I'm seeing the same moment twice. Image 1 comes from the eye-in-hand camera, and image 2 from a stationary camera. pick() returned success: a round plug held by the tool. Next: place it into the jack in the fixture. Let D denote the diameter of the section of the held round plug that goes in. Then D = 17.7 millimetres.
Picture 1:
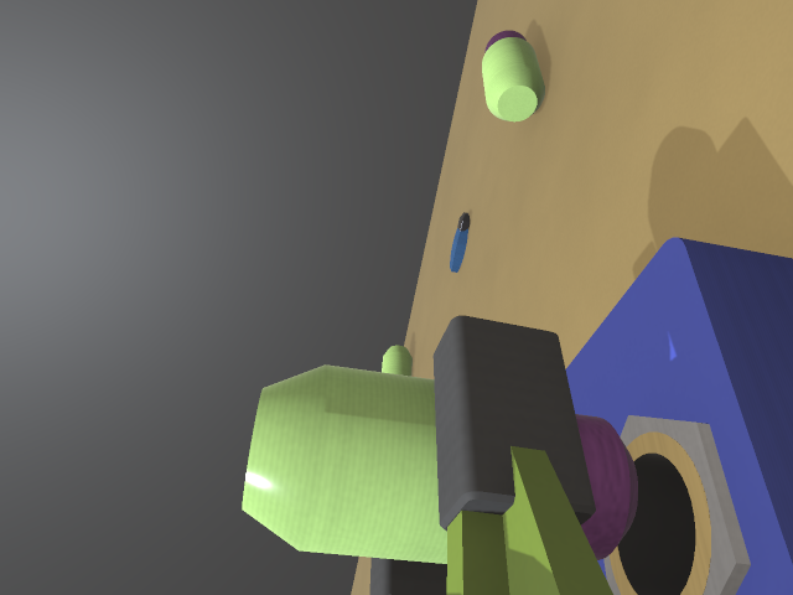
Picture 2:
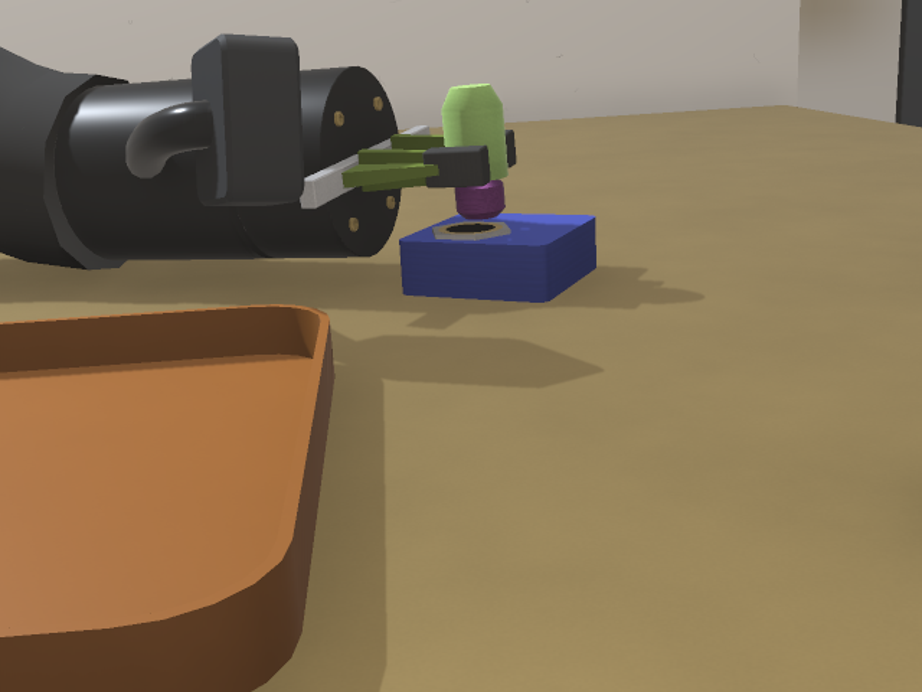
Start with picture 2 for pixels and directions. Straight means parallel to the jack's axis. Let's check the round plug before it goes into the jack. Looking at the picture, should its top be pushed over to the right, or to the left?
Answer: Right
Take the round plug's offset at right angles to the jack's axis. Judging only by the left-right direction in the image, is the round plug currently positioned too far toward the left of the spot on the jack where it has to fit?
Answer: No
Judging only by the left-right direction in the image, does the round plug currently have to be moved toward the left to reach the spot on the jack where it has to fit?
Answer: Yes
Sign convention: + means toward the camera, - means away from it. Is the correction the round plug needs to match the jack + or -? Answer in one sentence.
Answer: The correction is -.
